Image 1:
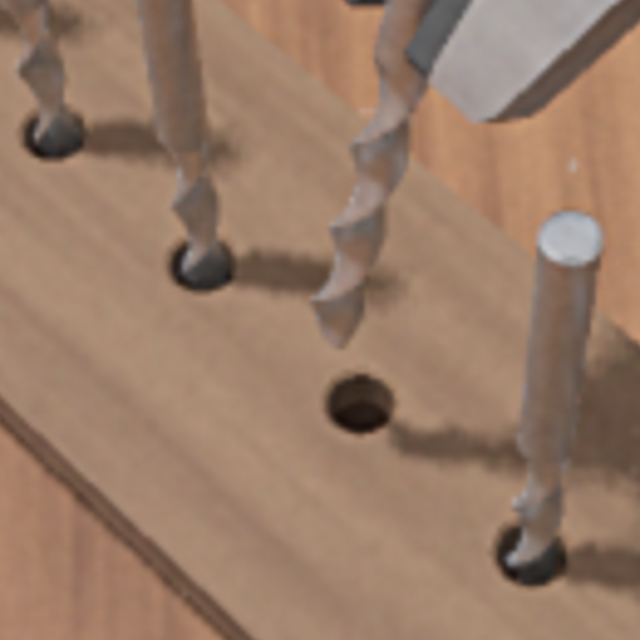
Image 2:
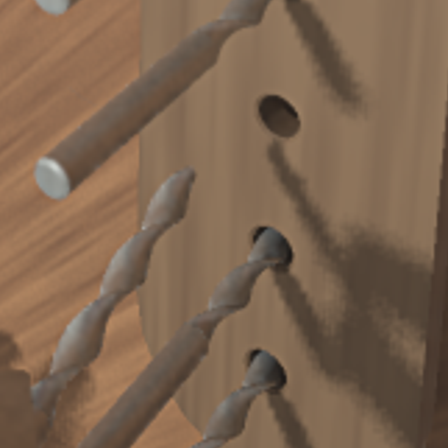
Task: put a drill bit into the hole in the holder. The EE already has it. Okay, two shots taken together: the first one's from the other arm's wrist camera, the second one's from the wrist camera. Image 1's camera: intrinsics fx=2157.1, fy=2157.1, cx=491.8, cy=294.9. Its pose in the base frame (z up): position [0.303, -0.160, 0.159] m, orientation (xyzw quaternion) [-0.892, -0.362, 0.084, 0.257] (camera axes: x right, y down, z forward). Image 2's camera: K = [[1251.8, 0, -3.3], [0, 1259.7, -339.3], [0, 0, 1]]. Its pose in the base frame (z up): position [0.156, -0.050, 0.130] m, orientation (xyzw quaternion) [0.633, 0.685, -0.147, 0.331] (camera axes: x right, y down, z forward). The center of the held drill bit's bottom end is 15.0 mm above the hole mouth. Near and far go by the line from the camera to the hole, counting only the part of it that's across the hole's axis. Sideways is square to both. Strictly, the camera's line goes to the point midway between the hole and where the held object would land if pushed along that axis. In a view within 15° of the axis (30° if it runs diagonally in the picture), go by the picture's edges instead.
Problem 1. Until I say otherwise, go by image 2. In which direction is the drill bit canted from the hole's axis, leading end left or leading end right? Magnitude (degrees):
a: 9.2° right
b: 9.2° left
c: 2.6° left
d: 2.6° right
b
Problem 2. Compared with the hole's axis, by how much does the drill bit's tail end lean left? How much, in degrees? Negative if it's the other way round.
-9.2
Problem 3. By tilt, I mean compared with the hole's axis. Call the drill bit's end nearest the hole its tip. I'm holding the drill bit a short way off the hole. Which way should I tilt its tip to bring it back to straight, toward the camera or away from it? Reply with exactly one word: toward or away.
away
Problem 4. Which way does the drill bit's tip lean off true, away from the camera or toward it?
Toward
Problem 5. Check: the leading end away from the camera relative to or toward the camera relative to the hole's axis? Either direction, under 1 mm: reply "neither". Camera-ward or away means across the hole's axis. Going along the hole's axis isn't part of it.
Away
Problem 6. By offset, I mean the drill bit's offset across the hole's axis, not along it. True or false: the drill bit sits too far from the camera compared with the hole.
True
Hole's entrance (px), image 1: (361, 401)
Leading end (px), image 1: (331, 327)
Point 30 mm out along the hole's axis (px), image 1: (354, 179)
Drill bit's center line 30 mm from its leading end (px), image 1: (401, 70)
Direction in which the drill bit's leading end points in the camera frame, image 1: [-0.20, 0.51, 0.84]
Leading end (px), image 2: (187, 177)
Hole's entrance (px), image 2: (277, 118)
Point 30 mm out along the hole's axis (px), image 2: (131, 268)
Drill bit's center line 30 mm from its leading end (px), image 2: (44, 400)
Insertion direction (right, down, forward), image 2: [0.64, -0.22, 0.74]
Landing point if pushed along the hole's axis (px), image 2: (255, 110)
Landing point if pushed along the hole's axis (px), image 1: (336, 427)
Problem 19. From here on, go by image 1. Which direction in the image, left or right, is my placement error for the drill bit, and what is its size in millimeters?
Left, 2.0 mm
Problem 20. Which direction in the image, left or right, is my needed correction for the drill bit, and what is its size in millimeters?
Right, 2.0 mm
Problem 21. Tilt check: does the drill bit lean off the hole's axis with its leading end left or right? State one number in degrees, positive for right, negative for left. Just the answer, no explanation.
-9.4
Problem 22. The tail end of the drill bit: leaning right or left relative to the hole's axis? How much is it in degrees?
Right, 9.4°
